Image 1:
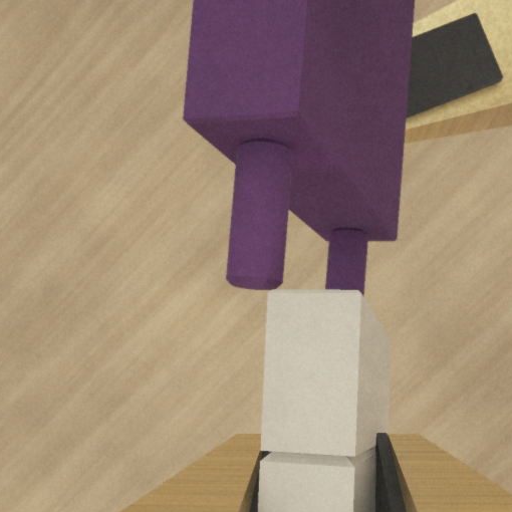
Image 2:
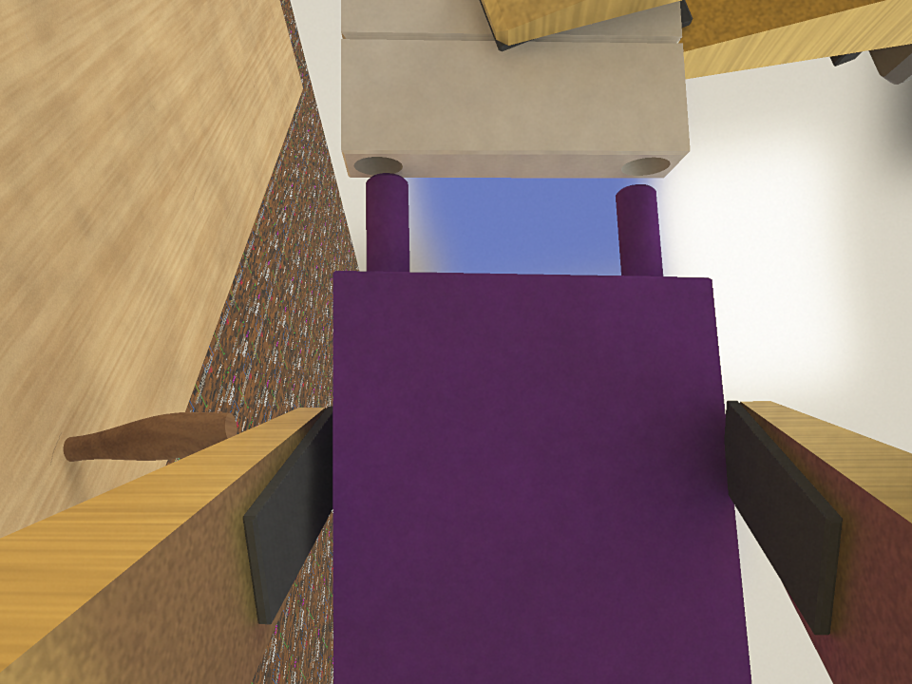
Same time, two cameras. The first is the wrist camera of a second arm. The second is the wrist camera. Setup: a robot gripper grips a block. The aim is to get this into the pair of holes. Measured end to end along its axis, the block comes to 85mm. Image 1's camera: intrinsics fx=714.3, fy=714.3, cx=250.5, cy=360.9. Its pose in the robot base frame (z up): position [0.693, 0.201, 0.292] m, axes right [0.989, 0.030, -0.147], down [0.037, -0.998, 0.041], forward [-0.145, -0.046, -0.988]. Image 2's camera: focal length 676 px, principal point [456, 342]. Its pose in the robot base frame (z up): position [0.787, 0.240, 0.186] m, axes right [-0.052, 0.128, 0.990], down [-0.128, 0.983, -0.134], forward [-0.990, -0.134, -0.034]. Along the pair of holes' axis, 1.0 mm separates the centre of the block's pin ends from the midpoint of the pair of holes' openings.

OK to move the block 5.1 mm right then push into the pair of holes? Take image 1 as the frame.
No. Swing the block's rear end 2° left, pivoting on its tip. Twist it 7° counterclockwise, as seen from its rear end. Then make that move, and push it straight in.
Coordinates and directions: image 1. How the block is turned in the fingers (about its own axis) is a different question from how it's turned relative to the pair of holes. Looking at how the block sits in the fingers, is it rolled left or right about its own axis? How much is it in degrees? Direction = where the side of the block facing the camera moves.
16° left
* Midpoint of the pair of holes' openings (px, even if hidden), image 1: [343, 319]
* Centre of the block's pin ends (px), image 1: [306, 310]
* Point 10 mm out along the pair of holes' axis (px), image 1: [346, 246]
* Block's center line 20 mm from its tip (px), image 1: [317, 165]
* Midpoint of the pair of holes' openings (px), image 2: [513, 166]
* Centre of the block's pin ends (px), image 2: [515, 185]
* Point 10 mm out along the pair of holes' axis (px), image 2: [515, 232]
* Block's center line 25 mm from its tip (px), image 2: [523, 345]
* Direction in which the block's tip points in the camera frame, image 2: [-0.03, -0.99, 0.17]
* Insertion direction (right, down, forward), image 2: [-0.02, -0.99, 0.13]
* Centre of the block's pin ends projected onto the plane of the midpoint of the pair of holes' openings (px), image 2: [515, 179]
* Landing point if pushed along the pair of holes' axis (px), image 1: [305, 317]
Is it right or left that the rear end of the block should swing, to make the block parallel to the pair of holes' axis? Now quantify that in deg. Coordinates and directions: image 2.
1° left
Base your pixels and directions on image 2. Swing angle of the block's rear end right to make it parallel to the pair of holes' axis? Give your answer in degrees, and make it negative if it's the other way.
-1
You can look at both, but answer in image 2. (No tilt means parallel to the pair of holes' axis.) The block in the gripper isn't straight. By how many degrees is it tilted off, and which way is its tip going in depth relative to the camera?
2°, tip away from the camera
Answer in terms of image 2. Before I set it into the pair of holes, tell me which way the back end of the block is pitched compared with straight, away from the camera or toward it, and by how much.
Toward the camera by 2°
